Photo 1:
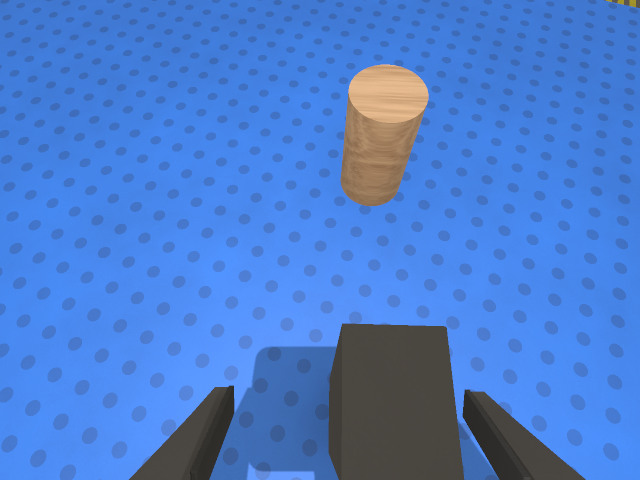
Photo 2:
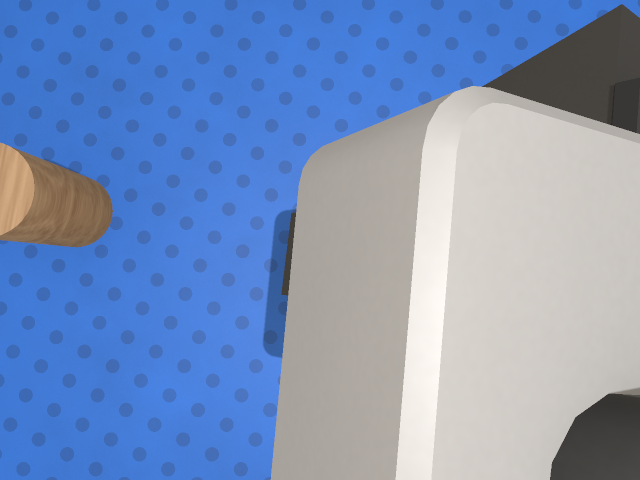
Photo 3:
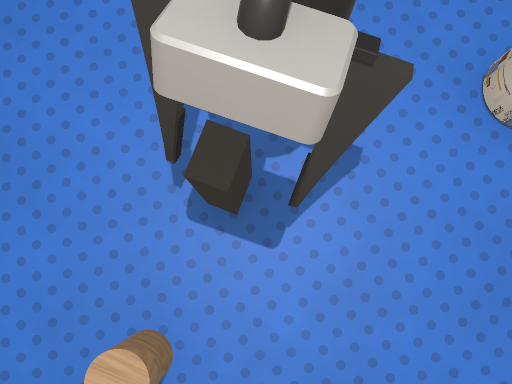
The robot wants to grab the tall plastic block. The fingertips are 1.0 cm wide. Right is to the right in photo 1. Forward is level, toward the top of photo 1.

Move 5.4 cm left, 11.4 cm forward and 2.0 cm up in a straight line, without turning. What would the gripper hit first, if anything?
The tall plastic block
